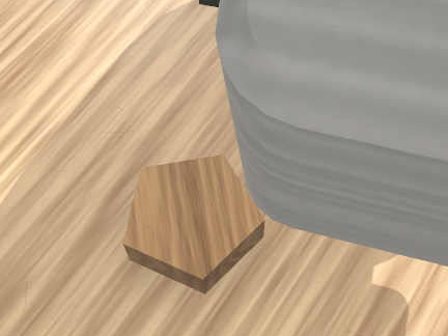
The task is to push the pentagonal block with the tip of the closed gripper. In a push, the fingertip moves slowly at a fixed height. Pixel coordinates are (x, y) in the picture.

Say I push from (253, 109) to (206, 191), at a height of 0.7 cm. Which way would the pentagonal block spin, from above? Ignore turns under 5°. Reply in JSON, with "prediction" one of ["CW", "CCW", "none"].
{"prediction": "none"}
